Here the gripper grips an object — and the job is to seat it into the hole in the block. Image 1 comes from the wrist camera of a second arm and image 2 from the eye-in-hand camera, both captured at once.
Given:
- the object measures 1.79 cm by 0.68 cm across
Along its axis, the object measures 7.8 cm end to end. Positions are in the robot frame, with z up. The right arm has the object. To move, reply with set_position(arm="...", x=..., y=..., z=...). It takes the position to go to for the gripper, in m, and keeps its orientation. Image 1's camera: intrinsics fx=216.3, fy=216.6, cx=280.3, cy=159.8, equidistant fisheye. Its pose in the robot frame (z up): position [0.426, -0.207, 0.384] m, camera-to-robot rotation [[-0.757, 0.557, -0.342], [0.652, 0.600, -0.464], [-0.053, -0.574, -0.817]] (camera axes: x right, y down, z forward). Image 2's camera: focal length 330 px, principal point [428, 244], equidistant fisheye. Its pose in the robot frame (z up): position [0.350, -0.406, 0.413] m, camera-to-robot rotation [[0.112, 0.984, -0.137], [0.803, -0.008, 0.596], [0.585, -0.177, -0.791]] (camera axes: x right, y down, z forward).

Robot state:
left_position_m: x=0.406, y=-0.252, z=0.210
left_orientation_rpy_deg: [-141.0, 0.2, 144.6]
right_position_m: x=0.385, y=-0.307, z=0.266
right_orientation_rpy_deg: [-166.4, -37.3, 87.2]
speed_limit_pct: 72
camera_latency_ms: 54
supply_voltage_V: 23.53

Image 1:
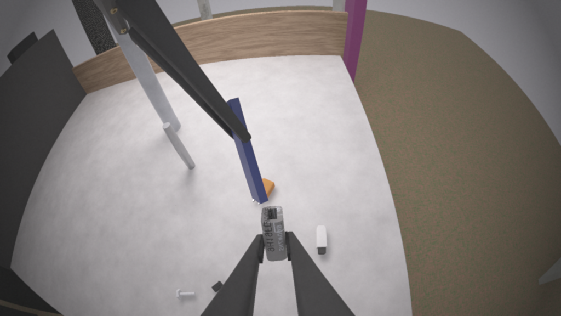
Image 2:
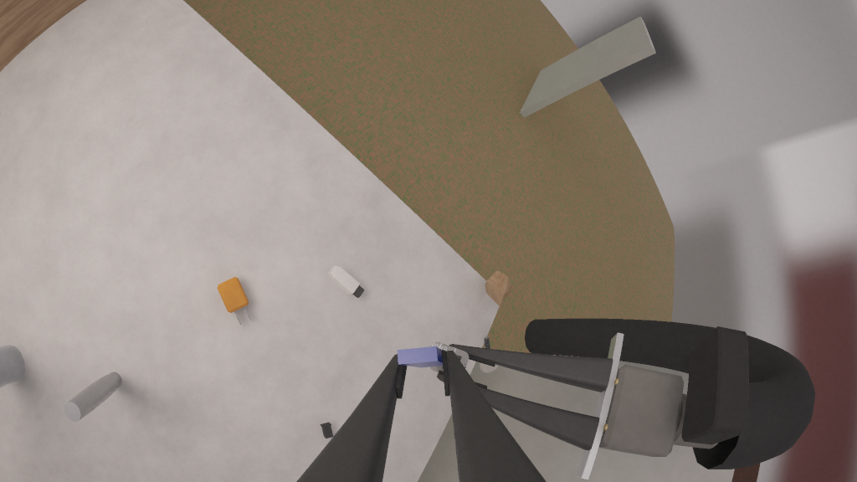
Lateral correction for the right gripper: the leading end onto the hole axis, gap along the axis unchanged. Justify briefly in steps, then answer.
Now at x=0.385, y=-0.307, z=0.266
Move by x=-0.004, y=0.009, z=0.005
x: 0.385 - 0.004 = 0.381
y: -0.307 + 0.009 = -0.298
z: 0.266 + 0.005 = 0.271
=> set_position(arm="right", x=0.381, y=-0.298, z=0.271)
